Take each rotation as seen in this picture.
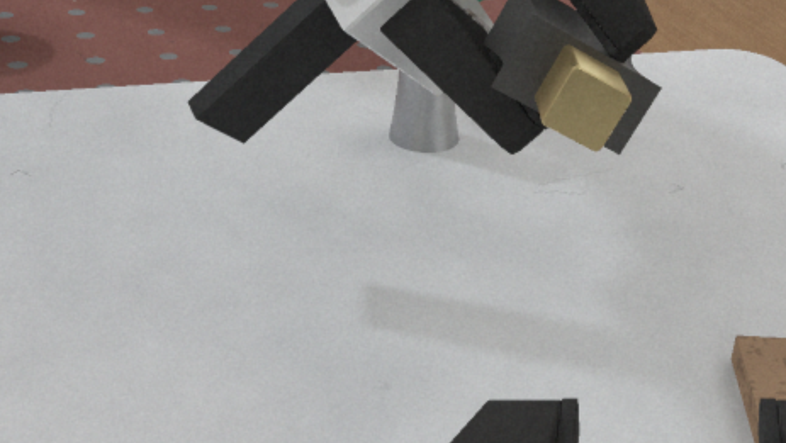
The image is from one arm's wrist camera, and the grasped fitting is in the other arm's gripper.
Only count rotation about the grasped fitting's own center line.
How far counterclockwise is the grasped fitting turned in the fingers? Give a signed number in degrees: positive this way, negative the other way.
+19
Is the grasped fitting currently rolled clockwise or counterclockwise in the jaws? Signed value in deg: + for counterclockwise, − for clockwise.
+19
